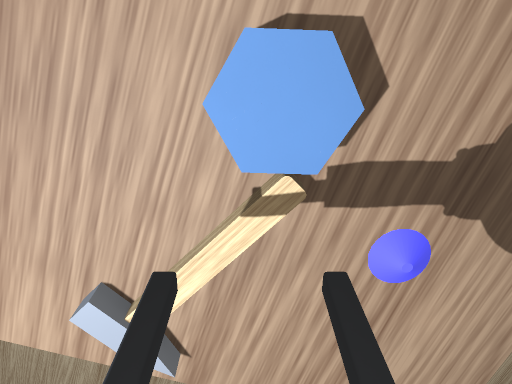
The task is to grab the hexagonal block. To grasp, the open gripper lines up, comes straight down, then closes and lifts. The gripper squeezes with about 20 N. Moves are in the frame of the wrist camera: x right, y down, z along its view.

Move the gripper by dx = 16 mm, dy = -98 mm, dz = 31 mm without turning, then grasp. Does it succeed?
No

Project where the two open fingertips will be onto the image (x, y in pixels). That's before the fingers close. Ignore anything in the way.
[222, 78] and [342, 79]

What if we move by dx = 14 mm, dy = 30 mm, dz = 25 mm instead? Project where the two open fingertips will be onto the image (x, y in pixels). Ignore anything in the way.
[216, 329] and [341, 329]

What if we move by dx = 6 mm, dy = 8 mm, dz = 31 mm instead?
[202, 282] and [322, 282]
